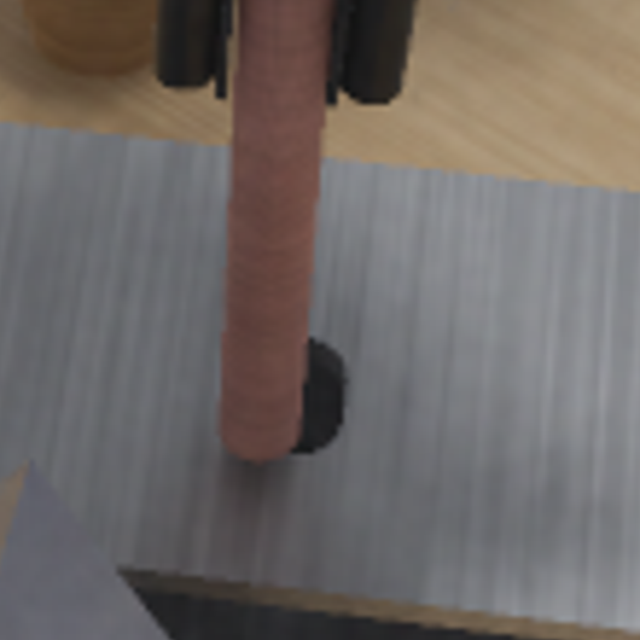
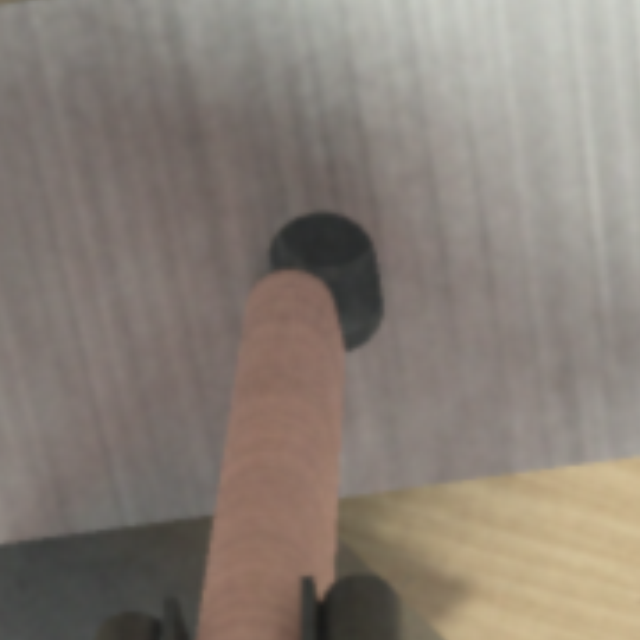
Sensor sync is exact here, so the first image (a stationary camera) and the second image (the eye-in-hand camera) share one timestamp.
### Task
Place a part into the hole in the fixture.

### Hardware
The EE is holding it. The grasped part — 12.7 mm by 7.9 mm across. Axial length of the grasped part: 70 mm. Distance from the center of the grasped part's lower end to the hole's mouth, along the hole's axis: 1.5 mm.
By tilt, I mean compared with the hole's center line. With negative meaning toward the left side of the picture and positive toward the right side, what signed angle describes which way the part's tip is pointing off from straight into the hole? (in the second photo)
+2°
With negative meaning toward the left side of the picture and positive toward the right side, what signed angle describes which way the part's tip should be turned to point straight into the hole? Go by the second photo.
-2°
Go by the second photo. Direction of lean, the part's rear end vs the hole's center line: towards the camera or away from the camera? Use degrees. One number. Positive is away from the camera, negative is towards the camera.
-2
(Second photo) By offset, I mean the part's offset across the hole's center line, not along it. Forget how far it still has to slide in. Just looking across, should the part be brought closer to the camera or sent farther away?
closer
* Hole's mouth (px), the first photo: [296, 395]
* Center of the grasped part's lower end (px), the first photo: [260, 411]
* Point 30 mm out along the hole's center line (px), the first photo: [324, 202]
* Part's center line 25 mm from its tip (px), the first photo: [271, 244]
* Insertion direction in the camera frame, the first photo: [0.03, 0.50, 0.87]
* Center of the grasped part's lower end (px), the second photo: [296, 332]
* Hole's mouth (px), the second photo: [326, 284]
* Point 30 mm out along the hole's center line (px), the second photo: [330, 463]
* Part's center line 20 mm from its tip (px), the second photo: [284, 444]
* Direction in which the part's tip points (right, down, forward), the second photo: [0.07, -0.45, 0.89]
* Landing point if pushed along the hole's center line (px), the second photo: [296, 324]
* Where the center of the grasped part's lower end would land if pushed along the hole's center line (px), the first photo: [259, 420]
